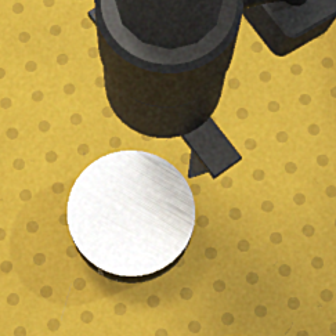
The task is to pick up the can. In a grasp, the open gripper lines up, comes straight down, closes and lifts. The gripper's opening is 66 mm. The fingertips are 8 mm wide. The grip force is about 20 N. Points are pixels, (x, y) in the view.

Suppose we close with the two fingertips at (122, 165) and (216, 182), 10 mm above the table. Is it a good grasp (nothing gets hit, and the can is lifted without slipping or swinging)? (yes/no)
no
